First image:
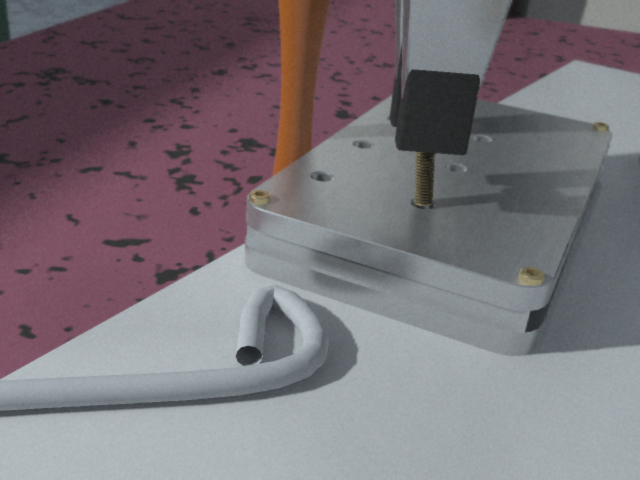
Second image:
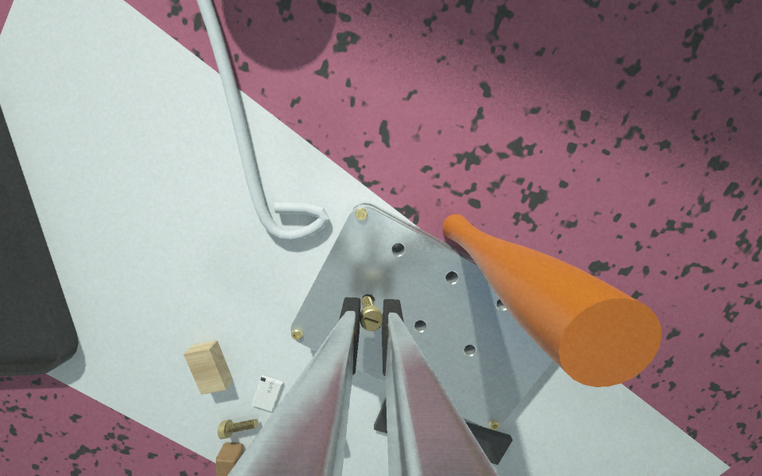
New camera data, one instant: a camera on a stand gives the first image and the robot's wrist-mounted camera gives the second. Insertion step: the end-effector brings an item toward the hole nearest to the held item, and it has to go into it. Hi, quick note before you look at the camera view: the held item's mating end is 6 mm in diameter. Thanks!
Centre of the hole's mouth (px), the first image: (423, 203)
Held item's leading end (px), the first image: (423, 203)
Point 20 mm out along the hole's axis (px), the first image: (432, 143)
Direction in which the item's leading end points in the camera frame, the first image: [0.02, 0.93, 0.37]
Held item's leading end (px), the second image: (366, 300)
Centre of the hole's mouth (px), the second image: (368, 300)
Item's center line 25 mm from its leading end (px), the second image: (371, 319)
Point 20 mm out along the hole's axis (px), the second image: (367, 318)
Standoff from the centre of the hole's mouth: 0.6 mm
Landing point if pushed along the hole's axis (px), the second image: (366, 300)
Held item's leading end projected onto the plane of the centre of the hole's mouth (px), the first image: (423, 204)
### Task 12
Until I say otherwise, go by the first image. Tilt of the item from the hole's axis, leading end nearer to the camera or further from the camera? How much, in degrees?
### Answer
Nearer, 6.0 degrees
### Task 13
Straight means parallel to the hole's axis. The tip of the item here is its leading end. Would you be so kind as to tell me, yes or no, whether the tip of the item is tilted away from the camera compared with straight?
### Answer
No
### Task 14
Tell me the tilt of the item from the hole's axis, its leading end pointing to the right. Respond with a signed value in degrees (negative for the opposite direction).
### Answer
6.8
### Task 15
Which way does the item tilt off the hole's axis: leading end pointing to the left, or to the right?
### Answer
Right
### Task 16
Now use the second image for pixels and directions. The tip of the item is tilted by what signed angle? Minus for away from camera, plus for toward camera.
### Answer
-5.7°
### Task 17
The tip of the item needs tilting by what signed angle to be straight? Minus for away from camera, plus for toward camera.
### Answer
+5.7°
